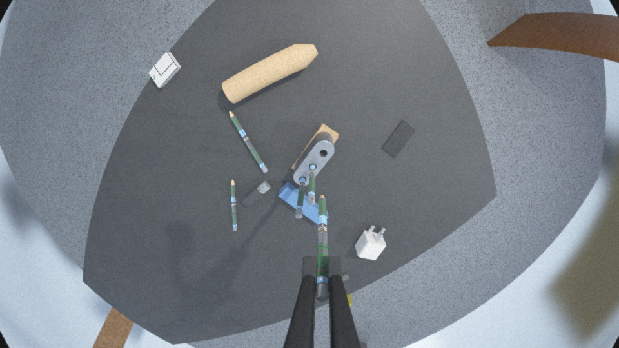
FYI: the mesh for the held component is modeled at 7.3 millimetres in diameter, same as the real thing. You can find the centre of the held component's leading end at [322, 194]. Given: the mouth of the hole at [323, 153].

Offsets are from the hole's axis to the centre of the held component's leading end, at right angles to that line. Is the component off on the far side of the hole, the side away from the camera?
Yes

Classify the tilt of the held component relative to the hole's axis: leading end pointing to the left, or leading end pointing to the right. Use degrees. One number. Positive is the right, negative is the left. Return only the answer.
0

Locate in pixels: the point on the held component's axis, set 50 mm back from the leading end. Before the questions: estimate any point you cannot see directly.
[322, 236]

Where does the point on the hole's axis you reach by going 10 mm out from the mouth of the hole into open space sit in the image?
[323, 157]

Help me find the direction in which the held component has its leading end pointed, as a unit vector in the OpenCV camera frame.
[0.04, -0.53, 0.85]

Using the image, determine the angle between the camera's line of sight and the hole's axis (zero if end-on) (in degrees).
26°

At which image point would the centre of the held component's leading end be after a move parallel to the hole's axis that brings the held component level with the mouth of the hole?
[321, 155]

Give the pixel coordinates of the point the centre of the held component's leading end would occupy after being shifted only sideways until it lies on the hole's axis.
[324, 191]
